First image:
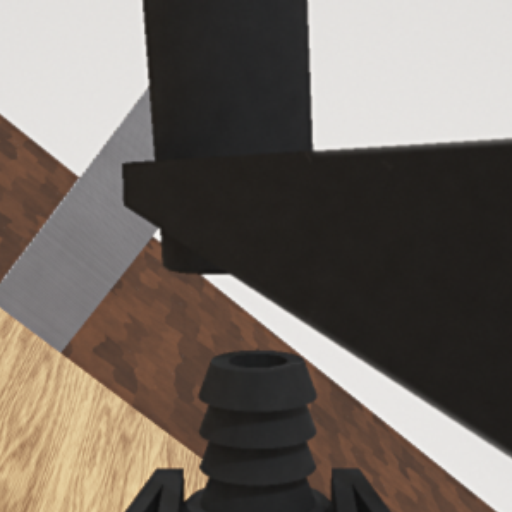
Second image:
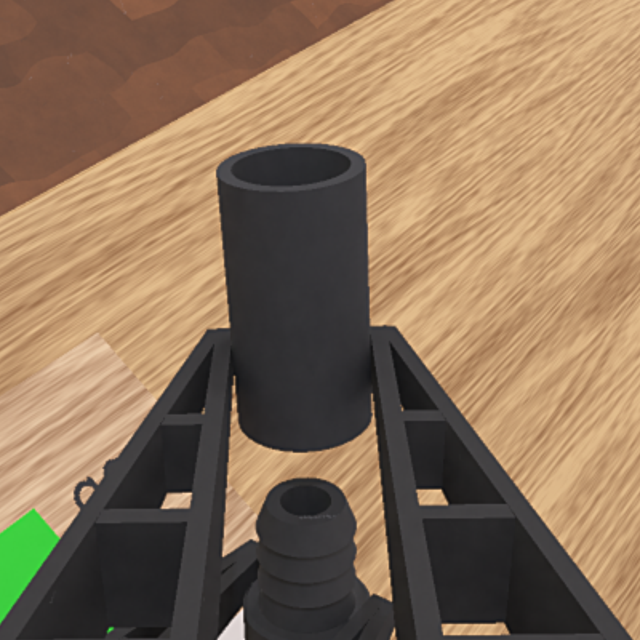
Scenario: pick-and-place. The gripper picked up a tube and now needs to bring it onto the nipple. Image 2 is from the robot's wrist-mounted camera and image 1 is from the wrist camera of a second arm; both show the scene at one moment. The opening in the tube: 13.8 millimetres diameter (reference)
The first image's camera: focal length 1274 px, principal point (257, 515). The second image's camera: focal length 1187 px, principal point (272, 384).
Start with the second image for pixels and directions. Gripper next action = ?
Tilt the tube's tail end 2° right and 2° toward the camera, pivoting on its leading end. Move the tube 3.6 mm toward the camera. Then push it straight on.
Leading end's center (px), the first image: (239, 262)
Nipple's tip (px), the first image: (257, 360)
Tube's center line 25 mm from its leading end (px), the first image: (226, 20)
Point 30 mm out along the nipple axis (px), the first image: (257, 76)
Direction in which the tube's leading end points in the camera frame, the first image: [0.05, 0.94, 0.34]
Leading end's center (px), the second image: (305, 418)
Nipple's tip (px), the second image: (305, 500)
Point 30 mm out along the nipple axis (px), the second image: (302, 293)
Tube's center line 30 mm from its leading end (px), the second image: (292, 194)
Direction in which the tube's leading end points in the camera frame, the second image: [0.06, 0.88, 0.48]
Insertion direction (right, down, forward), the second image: [0.03, 0.86, 0.51]
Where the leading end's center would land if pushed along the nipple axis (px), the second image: (306, 484)
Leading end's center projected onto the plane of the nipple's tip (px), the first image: (240, 354)
